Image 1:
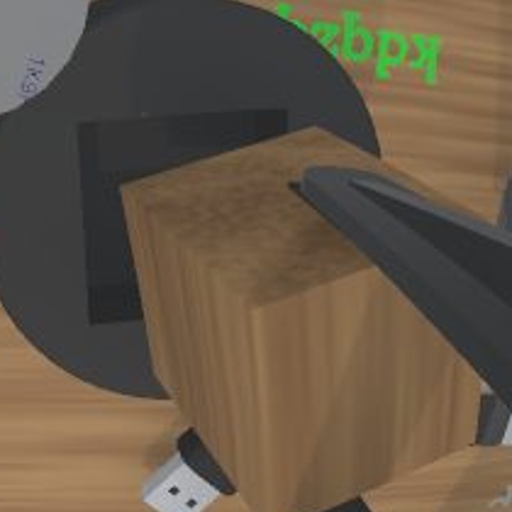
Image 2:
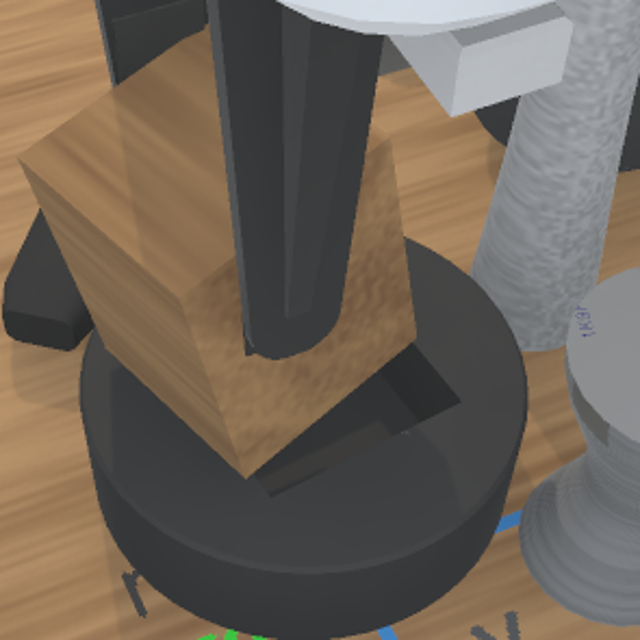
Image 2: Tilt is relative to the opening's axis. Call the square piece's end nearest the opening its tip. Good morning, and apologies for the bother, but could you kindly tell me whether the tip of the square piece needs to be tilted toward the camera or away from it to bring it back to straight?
Toward

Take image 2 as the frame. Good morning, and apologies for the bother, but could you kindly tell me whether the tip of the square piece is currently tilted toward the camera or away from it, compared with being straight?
Away

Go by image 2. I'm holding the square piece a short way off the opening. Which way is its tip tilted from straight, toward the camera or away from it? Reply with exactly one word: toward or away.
away

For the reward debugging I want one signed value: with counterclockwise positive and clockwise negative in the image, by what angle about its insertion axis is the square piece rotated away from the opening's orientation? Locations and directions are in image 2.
9°

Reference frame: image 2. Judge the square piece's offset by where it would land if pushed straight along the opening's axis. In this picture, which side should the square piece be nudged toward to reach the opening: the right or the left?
It should be nudged toward the right.

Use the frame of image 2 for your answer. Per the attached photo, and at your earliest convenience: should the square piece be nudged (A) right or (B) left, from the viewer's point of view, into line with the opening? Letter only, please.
A

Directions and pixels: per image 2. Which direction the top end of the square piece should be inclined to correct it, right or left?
It should be inclined to the right.

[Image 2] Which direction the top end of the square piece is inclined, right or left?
It is inclined to the left.

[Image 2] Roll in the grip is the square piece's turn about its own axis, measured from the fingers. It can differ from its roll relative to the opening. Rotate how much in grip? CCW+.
-15°

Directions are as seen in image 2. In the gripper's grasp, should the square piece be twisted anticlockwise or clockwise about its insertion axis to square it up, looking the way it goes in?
Clockwise
